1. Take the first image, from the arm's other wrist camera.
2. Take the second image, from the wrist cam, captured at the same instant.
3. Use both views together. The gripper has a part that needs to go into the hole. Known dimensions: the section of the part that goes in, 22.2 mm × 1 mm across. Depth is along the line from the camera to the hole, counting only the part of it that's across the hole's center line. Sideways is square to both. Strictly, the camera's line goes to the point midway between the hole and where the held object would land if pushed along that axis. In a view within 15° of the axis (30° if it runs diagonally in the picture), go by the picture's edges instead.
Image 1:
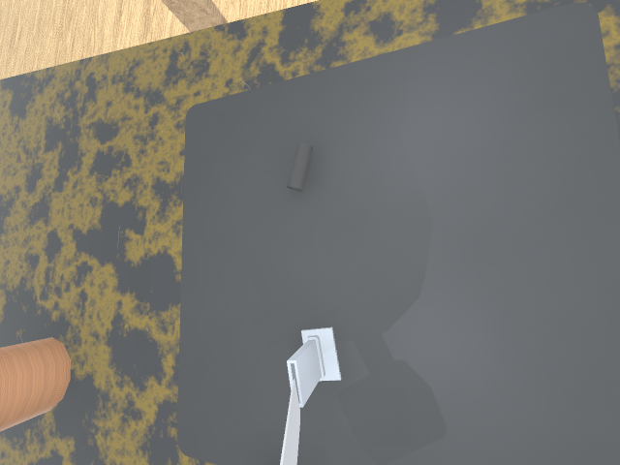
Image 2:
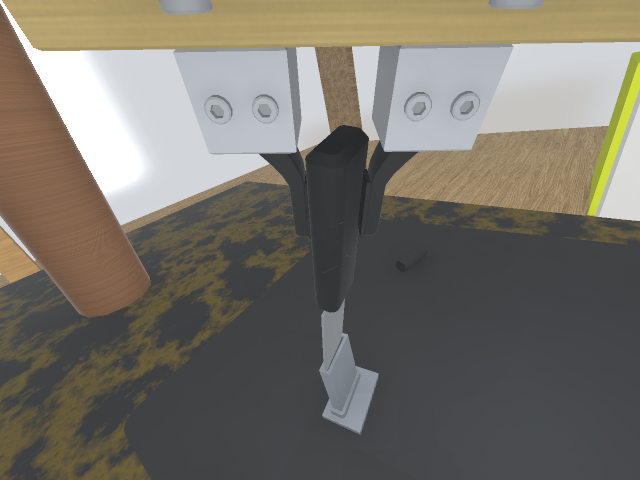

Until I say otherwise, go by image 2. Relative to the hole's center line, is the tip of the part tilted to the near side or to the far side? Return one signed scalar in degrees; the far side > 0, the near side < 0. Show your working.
Tip at (333, 355)
50 mm back along its center line: (334, 312)
If it were straight, that would be at (313, 291)
The difference has a component of 22.3 px to the near side
At about 1.51 px/mm, that's 22.3 / 1.51 = 14.8 mm
Its tail end leans asin(14.8 / 50) = 17° that way, so its tip points to the far side
Final answer: 17
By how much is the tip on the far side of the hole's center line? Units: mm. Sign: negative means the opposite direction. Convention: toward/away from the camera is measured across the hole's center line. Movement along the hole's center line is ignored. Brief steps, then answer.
Image 2: tip at (333, 355), hole at (334, 351)
Image 1: tip at (297, 394), hole at (294, 383)
Let g be the gap along the axis, d the offset away from image 2's camera, and s the offset to the right in image 2
s ≈ -1.3 mm
In image 2 it looks -1.8 mm out along the axis: 0.6 g + 0.8 d = -1.8
In image 1 it looks 5.1 mm across the axis (right is positive): -1.0 d + 0.04 s = 5.1
Solving: g = 3.9 mm, d = -5.2 mm
Final answer: -5.2
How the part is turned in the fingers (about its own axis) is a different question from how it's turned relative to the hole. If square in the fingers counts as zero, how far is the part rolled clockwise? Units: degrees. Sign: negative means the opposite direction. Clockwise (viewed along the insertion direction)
27
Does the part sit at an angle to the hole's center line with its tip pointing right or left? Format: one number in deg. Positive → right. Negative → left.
-7
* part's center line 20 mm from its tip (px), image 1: (294, 419)
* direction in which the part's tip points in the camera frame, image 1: [0.00, 0.00, 1.00]
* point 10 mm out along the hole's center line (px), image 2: (331, 340)
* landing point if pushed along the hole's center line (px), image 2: (334, 359)
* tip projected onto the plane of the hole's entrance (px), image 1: (299, 391)
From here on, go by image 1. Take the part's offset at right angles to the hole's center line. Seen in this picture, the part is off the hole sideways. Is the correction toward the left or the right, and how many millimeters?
Toward the left, 5.1 mm
